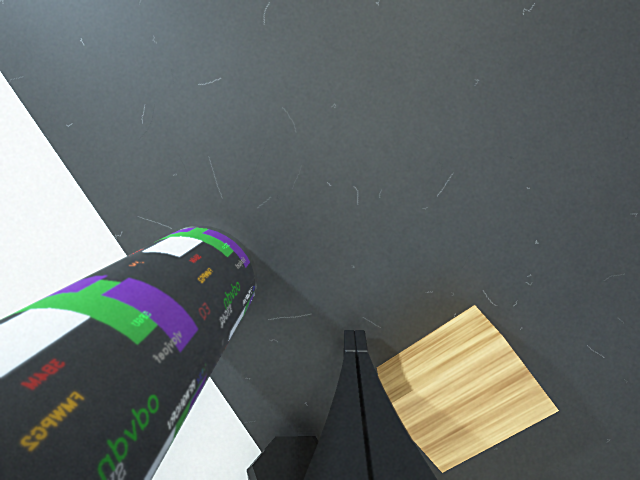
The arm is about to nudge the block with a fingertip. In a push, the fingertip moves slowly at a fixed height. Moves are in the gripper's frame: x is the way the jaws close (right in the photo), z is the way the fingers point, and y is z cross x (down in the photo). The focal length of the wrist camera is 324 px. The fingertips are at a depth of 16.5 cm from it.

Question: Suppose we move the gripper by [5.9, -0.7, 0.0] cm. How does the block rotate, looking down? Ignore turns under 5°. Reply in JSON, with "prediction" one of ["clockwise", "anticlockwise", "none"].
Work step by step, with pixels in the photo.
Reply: The push goes from [353, 347] to [475, 337].
In the photo, it goes mostly right.
The center of mass is at [458, 387]. Projected to the push's height, it's at [453, 376].
The push's line passes above the center of mass.
Pushing right, above the center of mass, turns it clockwise.
Answer: {"prediction": "clockwise"}
